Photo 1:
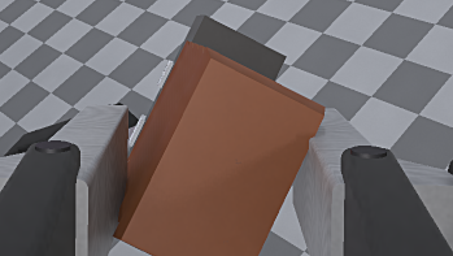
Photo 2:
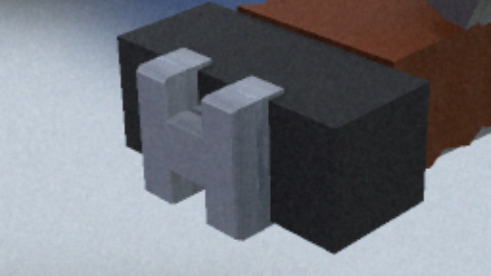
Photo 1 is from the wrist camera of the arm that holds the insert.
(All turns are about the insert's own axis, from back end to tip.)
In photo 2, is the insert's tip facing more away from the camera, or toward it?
toward
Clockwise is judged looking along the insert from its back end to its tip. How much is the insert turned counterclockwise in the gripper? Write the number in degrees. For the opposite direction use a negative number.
-26
